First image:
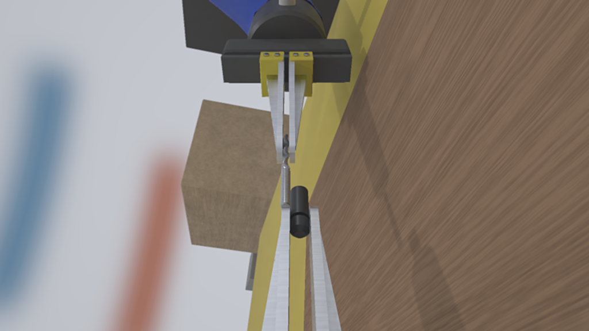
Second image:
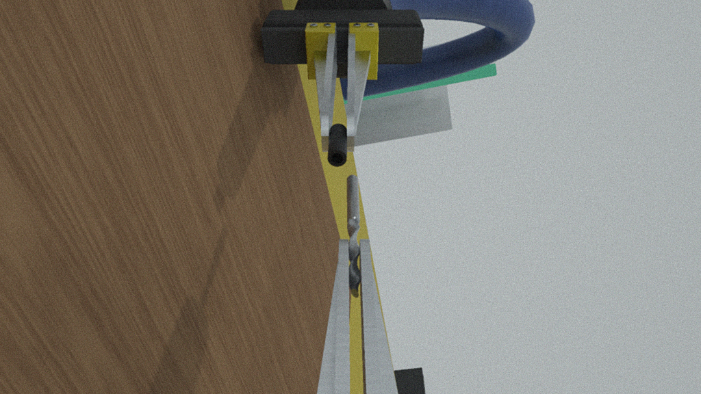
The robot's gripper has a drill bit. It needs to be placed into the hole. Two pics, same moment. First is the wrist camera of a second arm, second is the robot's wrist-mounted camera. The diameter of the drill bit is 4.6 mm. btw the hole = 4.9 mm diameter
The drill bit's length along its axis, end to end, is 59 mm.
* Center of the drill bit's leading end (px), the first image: (285, 206)
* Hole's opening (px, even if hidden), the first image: (299, 192)
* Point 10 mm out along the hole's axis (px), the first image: (299, 177)
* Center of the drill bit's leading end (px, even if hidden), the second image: (352, 178)
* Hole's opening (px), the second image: (337, 158)
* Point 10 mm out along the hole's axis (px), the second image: (336, 172)
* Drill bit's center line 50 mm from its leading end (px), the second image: (354, 271)
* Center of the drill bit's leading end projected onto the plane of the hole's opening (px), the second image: (352, 177)
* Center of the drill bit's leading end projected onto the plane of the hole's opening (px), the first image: (285, 207)
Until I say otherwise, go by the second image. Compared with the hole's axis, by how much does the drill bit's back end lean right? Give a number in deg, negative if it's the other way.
0.8
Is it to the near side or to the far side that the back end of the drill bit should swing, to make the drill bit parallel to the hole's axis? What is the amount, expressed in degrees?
Near side, 2.0°
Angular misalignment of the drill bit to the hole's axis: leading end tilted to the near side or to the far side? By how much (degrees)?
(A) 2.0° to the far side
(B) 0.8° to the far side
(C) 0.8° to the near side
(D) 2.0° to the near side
D
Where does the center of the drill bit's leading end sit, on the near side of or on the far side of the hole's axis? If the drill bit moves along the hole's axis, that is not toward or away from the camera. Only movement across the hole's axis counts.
Far side
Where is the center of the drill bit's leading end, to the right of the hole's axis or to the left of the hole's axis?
Right
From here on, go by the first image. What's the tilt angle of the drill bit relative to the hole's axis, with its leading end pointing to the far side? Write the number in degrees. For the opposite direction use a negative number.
-2.1
